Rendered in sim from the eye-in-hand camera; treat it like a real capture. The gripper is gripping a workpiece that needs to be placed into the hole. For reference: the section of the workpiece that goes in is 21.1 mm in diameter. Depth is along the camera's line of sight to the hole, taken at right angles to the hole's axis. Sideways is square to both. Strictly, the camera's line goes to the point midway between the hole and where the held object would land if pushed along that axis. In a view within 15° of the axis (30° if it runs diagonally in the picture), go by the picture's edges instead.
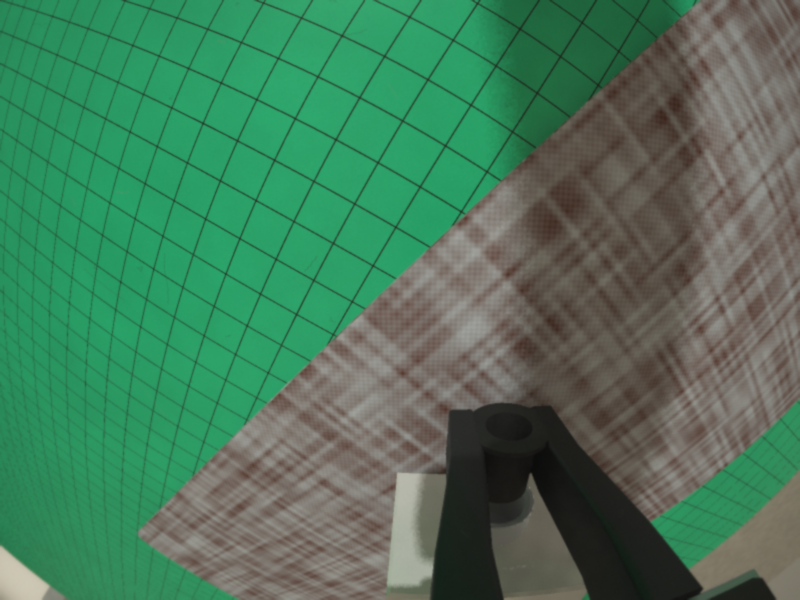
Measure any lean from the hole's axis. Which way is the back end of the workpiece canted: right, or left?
It's canted left.
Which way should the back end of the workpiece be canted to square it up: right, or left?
It should be canted right.
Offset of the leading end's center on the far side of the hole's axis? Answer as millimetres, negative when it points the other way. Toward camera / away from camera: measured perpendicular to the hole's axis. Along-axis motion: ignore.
-0.4
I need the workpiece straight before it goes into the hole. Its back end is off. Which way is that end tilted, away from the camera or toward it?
Away from the camera.
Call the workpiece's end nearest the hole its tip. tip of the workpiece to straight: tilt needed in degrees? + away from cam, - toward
+3°
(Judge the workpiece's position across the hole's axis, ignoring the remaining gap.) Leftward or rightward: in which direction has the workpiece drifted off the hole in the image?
Leftward
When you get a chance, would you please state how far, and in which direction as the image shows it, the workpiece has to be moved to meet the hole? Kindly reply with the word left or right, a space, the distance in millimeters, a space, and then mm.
right 0.9 mm
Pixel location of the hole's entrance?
(497, 497)
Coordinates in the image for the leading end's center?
(498, 483)
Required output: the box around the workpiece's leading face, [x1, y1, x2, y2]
[470, 464, 526, 503]
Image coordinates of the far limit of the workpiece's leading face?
(503, 465)
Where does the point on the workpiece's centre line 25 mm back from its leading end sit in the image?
(508, 430)
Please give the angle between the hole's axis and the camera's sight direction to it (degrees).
41 degrees
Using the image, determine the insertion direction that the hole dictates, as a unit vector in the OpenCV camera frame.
[-0.01, 0.92, 0.39]
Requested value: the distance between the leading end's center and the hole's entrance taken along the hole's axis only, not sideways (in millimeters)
8.8 mm
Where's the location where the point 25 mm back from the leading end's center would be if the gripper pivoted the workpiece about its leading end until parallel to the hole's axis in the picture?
(510, 433)
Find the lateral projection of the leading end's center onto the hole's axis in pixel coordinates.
(501, 482)
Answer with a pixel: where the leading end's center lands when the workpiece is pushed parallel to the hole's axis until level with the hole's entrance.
(494, 497)
